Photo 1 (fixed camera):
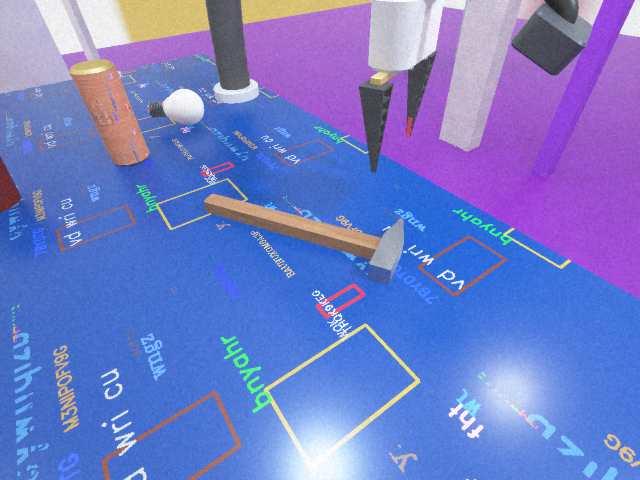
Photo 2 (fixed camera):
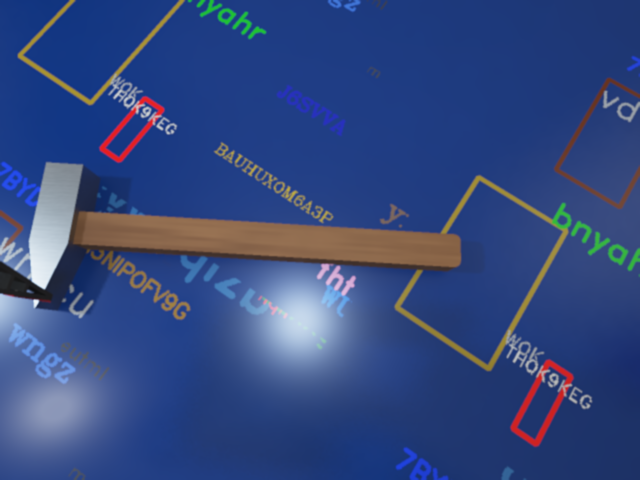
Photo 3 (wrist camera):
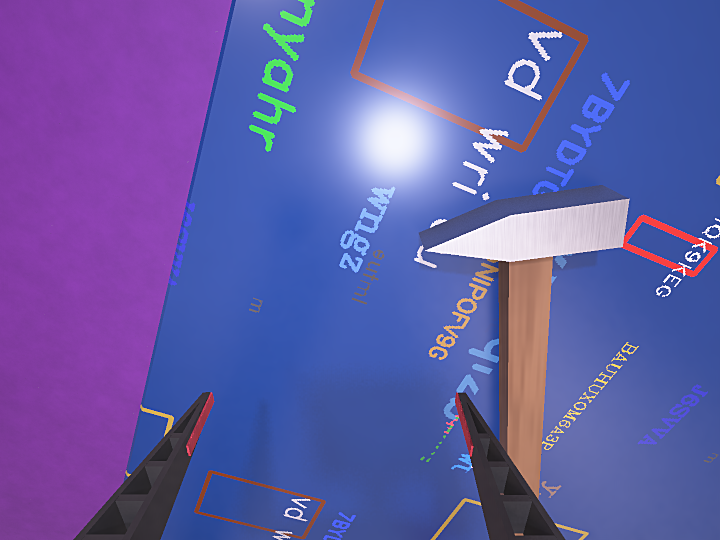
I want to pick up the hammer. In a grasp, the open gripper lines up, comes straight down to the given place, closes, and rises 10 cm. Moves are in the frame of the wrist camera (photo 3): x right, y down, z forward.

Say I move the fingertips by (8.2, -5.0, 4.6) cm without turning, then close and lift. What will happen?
It's held firmly, and lifts cleanly.

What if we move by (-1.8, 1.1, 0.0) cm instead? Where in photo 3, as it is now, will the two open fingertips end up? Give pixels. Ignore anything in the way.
(163, 426) and (405, 427)

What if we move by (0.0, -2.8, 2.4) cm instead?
(234, 311) and (441, 310)

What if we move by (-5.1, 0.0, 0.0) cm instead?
(69, 396) and (310, 397)

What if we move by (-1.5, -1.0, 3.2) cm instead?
(204, 351) and (403, 351)
